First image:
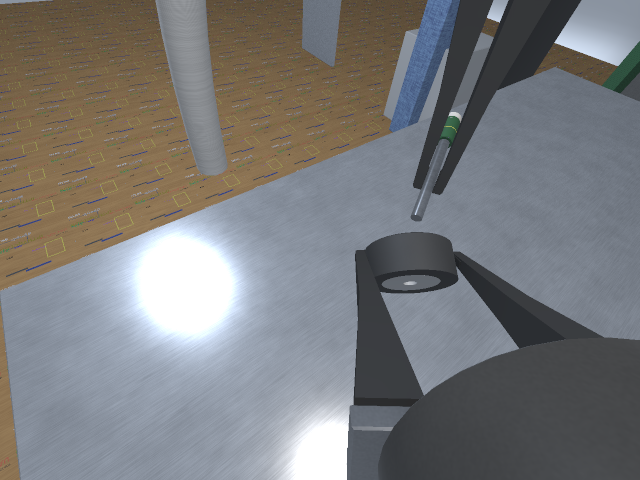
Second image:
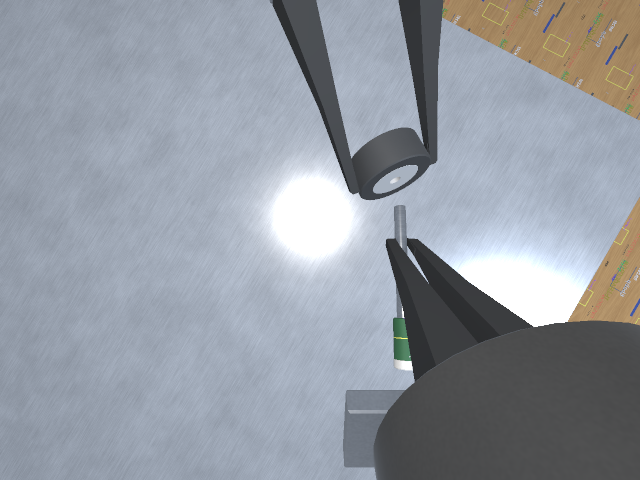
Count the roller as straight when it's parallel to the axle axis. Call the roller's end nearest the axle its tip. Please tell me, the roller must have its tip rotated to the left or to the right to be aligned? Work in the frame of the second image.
To the left.
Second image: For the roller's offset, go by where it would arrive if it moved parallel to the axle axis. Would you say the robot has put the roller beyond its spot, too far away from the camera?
Yes
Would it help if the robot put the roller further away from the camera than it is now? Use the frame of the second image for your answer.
No
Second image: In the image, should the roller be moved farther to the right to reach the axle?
Yes
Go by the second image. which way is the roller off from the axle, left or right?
left
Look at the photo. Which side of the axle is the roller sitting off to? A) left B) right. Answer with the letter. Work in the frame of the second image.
A
